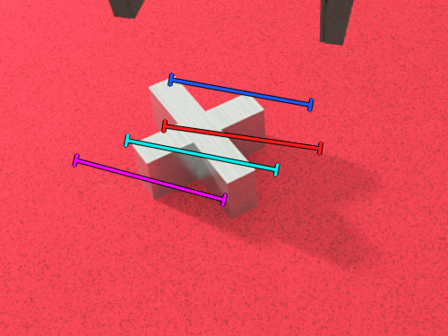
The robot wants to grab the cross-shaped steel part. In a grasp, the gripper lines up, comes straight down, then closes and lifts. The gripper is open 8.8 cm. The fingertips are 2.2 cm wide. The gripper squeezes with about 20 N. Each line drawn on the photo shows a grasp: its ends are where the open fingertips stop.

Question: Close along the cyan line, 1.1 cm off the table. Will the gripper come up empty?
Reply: No.
